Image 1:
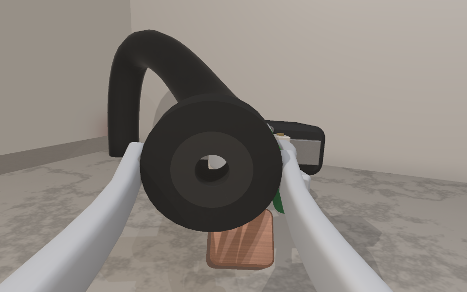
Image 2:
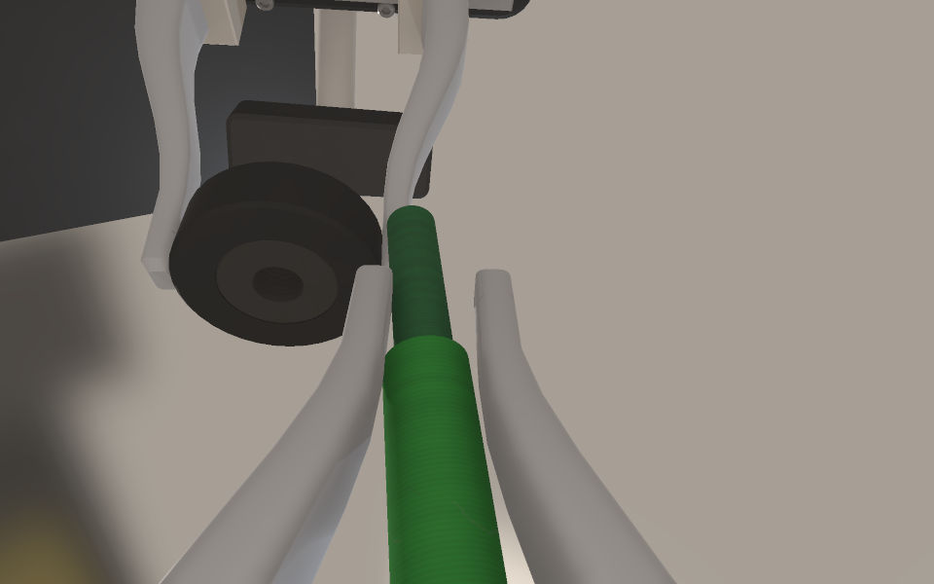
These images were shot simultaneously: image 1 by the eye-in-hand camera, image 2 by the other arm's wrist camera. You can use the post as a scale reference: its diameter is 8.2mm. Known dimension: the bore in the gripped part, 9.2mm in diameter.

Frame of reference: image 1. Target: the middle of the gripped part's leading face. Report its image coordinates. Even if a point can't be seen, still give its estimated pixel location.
(213,155)

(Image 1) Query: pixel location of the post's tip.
(286,201)

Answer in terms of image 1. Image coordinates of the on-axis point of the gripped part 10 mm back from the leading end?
(212,168)

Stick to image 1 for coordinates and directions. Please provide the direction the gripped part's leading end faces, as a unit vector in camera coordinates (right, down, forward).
[-0.06, -0.32, 0.95]

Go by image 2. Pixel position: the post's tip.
(411,225)

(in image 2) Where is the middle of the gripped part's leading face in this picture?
(278,285)

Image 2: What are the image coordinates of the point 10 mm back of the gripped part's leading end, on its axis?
(285,248)

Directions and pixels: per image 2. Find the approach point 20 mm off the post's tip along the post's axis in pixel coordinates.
(404,163)

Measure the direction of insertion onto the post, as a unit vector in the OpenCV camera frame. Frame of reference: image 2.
[0.14, 0.67, -0.73]

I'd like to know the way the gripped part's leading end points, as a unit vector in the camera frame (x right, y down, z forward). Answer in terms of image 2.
[0.07, 0.72, -0.69]

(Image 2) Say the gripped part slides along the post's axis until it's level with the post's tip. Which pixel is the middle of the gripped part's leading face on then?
(277,291)

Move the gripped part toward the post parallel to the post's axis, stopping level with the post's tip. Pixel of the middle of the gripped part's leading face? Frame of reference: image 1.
(213,153)

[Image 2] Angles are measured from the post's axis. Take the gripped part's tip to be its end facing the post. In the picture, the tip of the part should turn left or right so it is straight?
right

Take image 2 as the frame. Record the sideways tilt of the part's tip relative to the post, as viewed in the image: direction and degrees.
Left, 3°

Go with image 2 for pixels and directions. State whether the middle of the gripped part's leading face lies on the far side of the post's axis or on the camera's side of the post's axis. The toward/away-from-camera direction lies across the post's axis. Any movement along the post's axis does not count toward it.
Far side

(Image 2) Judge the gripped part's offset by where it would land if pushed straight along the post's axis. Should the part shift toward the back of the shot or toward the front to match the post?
Toward the front

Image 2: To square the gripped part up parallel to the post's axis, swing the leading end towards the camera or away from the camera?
Towards

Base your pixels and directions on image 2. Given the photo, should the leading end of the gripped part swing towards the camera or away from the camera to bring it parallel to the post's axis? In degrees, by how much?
Towards, 4 degrees

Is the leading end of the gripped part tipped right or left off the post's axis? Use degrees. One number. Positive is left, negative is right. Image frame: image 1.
3

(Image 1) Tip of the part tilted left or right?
Left
